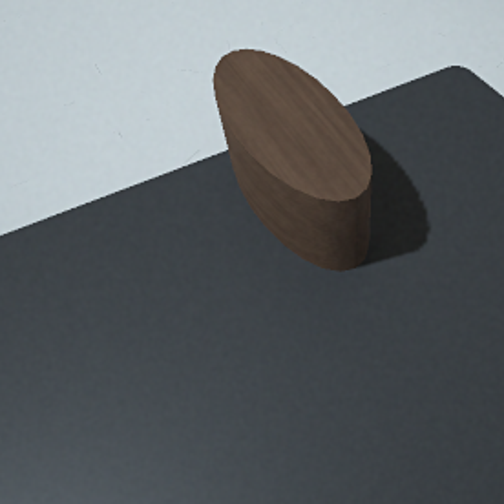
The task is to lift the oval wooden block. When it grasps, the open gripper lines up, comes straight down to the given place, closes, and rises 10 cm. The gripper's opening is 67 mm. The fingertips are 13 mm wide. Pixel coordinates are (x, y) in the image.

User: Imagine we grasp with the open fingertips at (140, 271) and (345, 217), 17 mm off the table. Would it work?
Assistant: No
